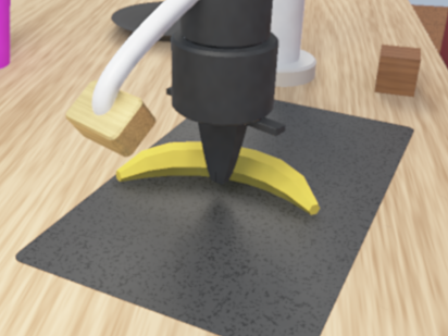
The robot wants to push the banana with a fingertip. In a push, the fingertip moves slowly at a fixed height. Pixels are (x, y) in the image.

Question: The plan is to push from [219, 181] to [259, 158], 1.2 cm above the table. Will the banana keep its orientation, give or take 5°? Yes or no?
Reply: No
